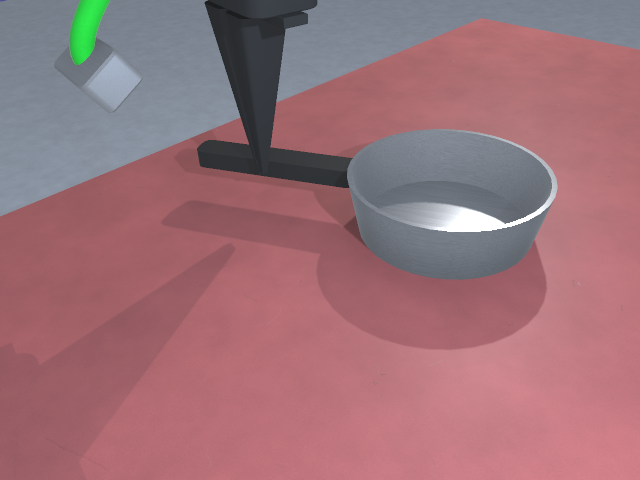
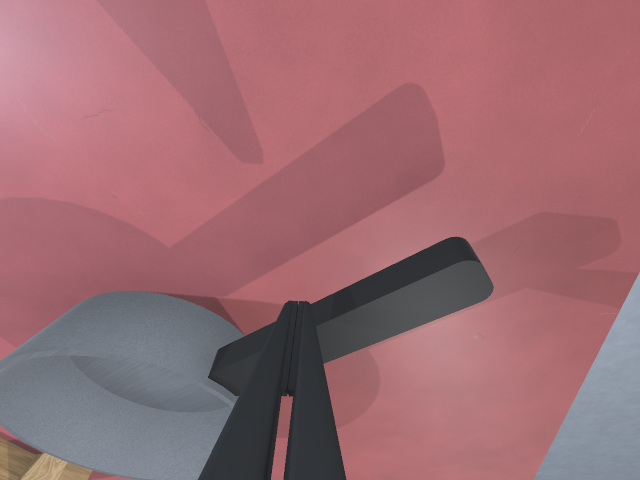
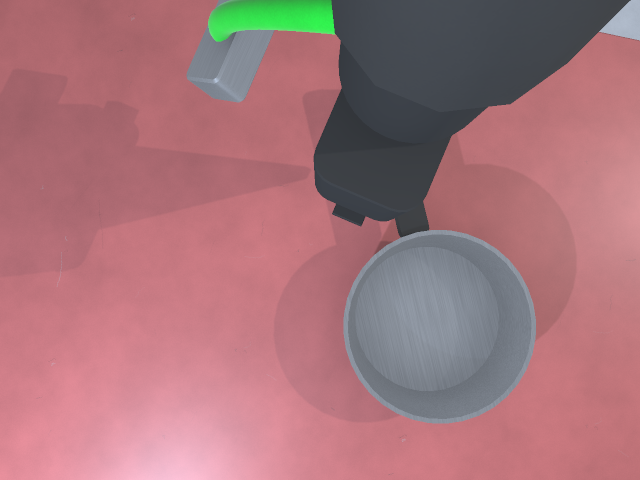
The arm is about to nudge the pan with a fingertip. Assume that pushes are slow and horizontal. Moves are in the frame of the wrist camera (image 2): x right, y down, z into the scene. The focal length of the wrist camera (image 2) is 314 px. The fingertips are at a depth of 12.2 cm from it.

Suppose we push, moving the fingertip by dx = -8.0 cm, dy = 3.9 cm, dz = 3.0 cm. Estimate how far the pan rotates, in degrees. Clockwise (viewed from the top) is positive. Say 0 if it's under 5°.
-13

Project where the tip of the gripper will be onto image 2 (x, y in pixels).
(137, 371)
